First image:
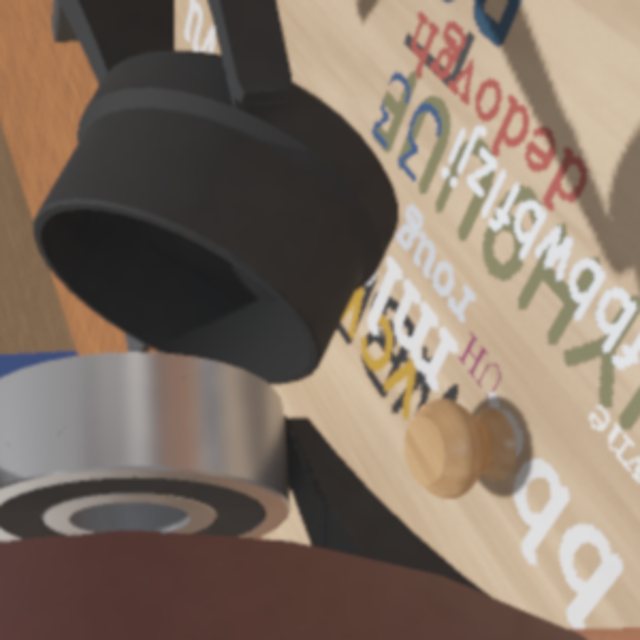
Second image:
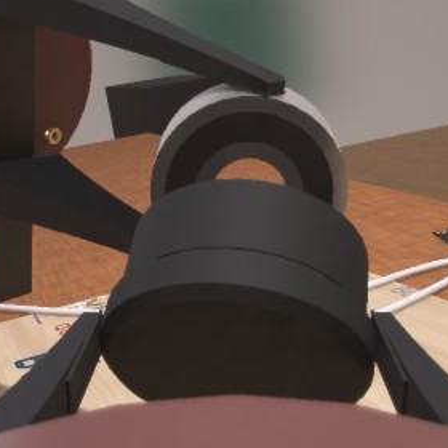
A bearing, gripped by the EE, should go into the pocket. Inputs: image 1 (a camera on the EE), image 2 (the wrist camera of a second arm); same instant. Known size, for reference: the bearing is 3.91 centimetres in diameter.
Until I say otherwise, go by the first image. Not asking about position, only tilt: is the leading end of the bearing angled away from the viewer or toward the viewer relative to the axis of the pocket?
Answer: Away

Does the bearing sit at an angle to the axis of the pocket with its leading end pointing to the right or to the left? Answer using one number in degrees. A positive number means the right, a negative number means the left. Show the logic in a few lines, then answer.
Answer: Leading end at (128, 417)
10 mm back along its center line: (129, 492)
If it were straight, that would be at (91, 485)
The difference has a component of 35.9 px to the right
At about 8.07 px/mm, that's 35.9 / 8.07 = 4.4 mm
Its tail end leans asin(4.4 / 10) = 26° that way, so its leading end points to the left
So: -26

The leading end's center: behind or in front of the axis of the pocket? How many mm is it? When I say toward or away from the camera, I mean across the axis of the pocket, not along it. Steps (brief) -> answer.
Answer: The first image: leading end at (128, 417), pocket at (171, 301)
The second image: leading end at (249, 194), pocket at (250, 259)
Let g be the gap along the axis, d the offset away from the first image's camera, and s the offset to the right in the first image
s ≈ 2.1 mm
In the first image it looks 15.4 mm out along the axis: 0.93 g + 0.37 d = 15.4
In the second image it looks -2.1 mm across the axis (right is positive): 0.99 d + 0.14 s = -2.1
Solving: g = 17.5 mm, d = -2.4 mm
So: In front, 2.4 mm

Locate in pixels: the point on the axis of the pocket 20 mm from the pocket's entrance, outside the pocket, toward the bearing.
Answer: (102, 430)

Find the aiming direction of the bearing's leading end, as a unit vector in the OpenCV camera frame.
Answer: [0.00, -0.93, 0.38]

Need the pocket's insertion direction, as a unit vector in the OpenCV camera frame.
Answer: [0.46, -0.85, 0.26]

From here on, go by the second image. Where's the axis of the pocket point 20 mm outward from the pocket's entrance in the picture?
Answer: (262, 179)

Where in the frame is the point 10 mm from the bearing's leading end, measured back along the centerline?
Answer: (248, 177)

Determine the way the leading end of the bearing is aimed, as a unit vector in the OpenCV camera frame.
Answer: [0.00, 0.46, -0.89]

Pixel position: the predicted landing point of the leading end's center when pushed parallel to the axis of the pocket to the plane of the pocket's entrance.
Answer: (238, 265)

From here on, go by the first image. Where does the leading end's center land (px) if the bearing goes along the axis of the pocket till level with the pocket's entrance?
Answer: (188, 303)

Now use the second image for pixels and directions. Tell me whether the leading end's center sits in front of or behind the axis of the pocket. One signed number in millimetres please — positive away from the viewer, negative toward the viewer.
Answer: 2.4

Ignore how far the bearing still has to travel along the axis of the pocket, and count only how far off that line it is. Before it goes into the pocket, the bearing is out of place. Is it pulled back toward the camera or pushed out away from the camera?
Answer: Pushed out
